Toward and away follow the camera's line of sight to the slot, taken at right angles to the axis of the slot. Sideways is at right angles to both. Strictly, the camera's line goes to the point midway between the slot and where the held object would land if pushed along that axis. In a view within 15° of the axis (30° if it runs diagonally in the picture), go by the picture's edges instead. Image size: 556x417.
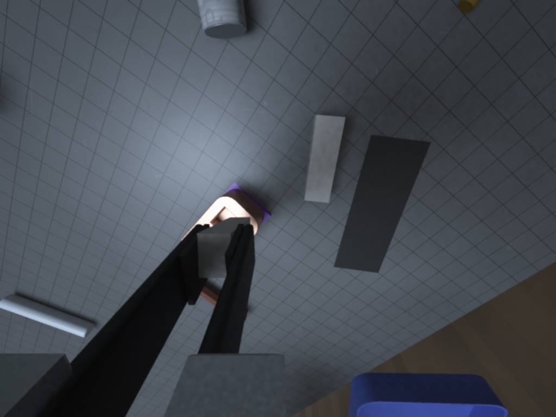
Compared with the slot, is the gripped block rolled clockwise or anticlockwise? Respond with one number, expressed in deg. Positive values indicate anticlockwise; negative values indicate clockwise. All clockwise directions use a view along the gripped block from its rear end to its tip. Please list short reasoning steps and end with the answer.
Across its tip, its midline runs from [240, 216] to [240, 243]
Matched to the slot, that would run from [230, 220] to [250, 239]
So it's rolled about 45° clockwise
Answer: -45
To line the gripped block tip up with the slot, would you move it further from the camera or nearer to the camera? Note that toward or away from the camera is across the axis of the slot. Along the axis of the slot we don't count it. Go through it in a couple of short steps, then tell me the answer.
Tip at [240, 230], slot at [228, 225]
Gap along the axis ≈ 12.5 mm
Pushed straight in, it lands at [246, 221]
Its miss has a component of 13.5 px nearer to the camera
Scale that way ≈ 1.35 px/mm
Offset = 13.5 / 1.35 = 10.0 mm
Answer: further
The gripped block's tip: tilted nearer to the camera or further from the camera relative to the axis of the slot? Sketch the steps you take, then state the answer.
If it were straight, the gripped block would be seen about 31° from end-on
It's seen about 14° from end-on
Its rear end leans 31 - 14 = 17° nearer to the camera, so its tip points further from the camera
Answer: further
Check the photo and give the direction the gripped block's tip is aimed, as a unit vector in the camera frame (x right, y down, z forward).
[0.00, -0.09, 1.00]
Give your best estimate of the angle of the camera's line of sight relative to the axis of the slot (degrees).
32
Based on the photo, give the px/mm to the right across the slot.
1.5
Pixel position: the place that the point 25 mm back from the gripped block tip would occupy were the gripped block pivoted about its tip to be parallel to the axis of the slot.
[224, 252]
